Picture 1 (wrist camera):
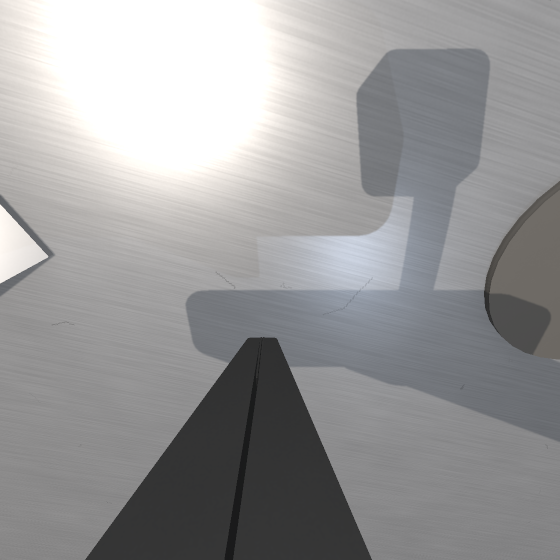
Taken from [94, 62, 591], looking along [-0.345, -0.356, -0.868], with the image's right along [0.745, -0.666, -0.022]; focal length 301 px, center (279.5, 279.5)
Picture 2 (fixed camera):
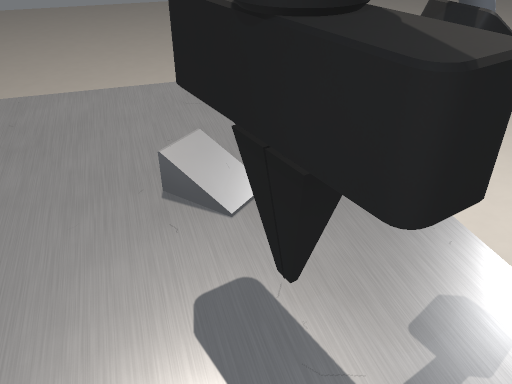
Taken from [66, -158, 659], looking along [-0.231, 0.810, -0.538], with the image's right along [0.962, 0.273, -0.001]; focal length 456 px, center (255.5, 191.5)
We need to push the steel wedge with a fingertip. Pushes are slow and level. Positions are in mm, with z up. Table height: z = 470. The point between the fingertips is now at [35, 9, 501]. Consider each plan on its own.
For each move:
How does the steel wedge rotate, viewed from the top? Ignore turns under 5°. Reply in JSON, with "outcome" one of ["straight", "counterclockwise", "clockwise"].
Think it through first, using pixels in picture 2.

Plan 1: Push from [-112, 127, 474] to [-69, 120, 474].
Center of mass: [204, 172]
Path: [142, 169] to [187, 181]
Looking along the push, its line passes 6 mm right of the center of mass.
Pushing on the right turns it counterclockwise.
Answer: {"outcome": "counterclockwise"}

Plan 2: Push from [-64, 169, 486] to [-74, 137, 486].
Center of mass: [204, 172]
Path: [213, 141] to [189, 157]
Looking along the push, its line passes 21 mm right of the center of mass.
Pushing on the right turns it counterclockwise.
Answer: {"outcome": "counterclockwise"}

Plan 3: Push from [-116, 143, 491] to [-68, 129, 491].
Center of mass: [204, 172]
Path: [143, 142] to [190, 157]
Looking along the push, its line passes 1 mm left of the center of mass.
That leaves almost no lever to turn it.
Answer: {"outcome": "straight"}

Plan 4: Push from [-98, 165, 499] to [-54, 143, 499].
Center of mass: [204, 172]
Path: [173, 124] to [212, 142]
Looking along the push, its line passes 17 mm left of the center of mass.
Pushing on the left turns it clockwise.
Answer: {"outcome": "clockwise"}

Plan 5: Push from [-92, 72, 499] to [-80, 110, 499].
Center of mass: [204, 172]
Path: [125, 180] to [165, 157]
Looking along the push, its line passes 20 mm left of the center of mass.
Pushing on the left turns it clockwise.
Answer: {"outcome": "clockwise"}

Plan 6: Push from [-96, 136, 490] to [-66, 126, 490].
Center of mass: [204, 172]
Path: [161, 149] to [192, 160]
Looking along the push, its line passes 1 mm right of the center of mass.
That leaves almost no lever to turn it.
Answer: {"outcome": "straight"}

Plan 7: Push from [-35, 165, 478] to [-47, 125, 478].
Center of mass: [204, 172]
Path: [245, 156] to [216, 177]
Looking along the push, its line passes 8 mm left of the center of mass.
Pushing on the left turns it clockwise.
Answer: {"outcome": "clockwise"}
